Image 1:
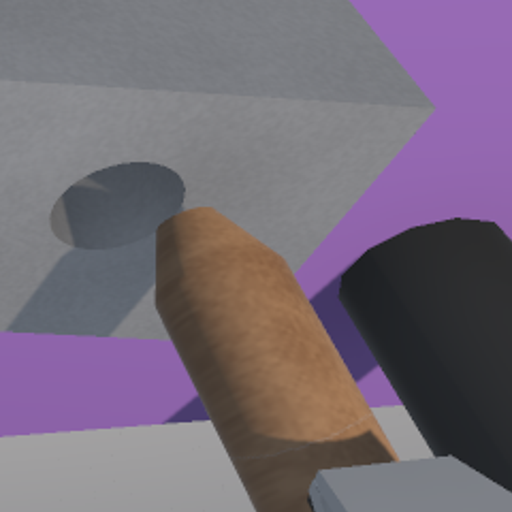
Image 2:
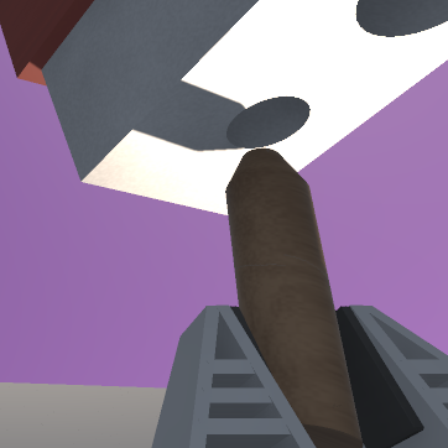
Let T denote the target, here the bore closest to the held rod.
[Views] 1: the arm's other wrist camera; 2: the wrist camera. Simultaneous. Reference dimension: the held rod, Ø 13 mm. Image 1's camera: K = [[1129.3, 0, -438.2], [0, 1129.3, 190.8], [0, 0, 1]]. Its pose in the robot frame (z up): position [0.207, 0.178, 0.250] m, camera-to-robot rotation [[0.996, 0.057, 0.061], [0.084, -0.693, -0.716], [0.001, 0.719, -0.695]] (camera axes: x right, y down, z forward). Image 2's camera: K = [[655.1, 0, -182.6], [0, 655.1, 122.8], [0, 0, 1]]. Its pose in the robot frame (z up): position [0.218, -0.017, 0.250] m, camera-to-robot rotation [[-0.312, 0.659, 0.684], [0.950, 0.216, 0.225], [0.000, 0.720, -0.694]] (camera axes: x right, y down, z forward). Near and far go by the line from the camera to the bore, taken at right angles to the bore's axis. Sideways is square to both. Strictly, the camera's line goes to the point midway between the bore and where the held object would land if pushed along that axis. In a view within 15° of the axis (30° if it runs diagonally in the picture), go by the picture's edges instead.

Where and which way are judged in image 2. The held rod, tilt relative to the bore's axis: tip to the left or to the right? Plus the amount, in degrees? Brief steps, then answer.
Tip at (261, 157)
30 mm back along its center line: (284, 303)
If it were straight, that would be at (349, 299)
The difference has a component of 58.5 px to the left
At about 7.1 px/mm, that's 58.5 / 7.1 = 8.2 mm
Its tail end leans asin(8.2 / 30) = 16° that way, so its tip points to the right
Answer: 16° right

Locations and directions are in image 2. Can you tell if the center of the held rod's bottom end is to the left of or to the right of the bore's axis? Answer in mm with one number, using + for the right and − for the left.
-4.0

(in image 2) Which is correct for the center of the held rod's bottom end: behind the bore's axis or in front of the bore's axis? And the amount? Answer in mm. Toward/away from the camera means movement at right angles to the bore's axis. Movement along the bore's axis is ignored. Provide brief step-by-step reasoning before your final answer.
Image 2: tip at (261, 157), bore at (267, 123)
Image 1: tip at (185, 221), bore at (116, 207)
Let g be the gap along the axis, d the offset away from image 2's camera, and s the offset to the right in image 2
s ≈ -4.0 mm
In image 2 it looks 5.3 mm out along the axis: 0.82 g + 0.57 d + 0.01 s = 5.3
In image 1 it looks 5.6 mm across the axis (right is positive): 0.93 d - 0.38 s = 5.6
Solving: g = 3.5 mm, d = 4.4 mm
Answer: 4.4 mm behind
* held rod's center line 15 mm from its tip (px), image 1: (252, 348)
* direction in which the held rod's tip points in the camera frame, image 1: [-0.18, -0.85, 0.50]
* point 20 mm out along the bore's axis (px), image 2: (324, 209)
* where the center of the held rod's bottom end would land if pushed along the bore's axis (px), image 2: (252, 144)
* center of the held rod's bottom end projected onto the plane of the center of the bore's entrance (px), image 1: (173, 198)

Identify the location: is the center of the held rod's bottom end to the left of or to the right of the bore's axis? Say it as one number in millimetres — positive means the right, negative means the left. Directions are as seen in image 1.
5.6

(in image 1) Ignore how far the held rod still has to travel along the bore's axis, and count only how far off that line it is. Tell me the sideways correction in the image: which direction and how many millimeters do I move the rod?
Left, 5.6 mm
